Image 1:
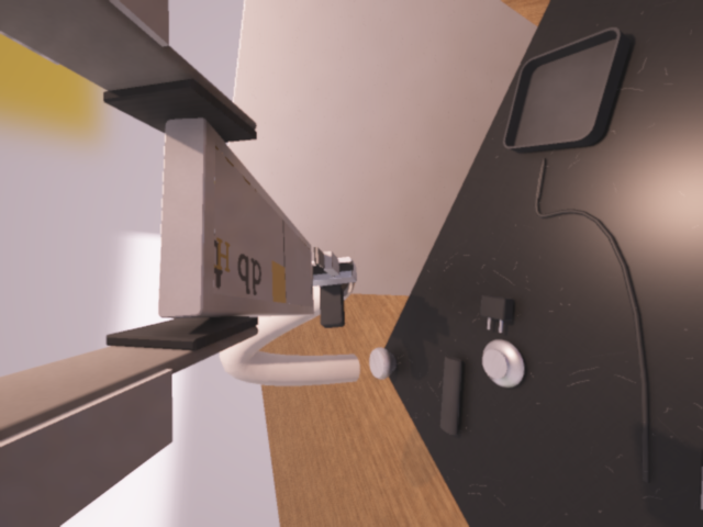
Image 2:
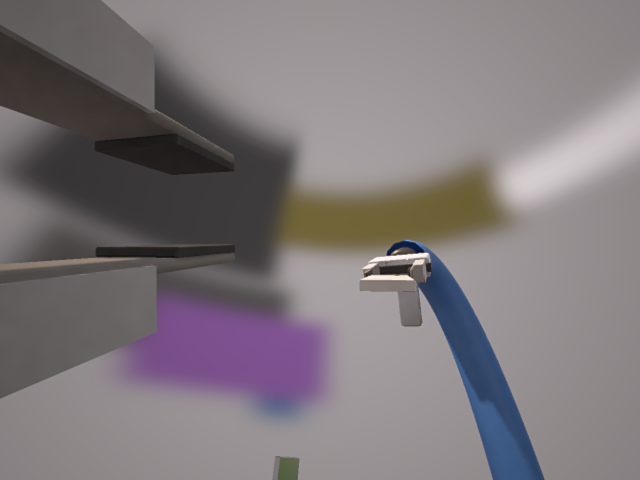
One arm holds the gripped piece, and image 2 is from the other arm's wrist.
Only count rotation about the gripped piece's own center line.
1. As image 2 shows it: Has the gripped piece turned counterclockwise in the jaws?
no

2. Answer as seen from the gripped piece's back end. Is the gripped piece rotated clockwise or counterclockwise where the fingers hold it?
counterclockwise
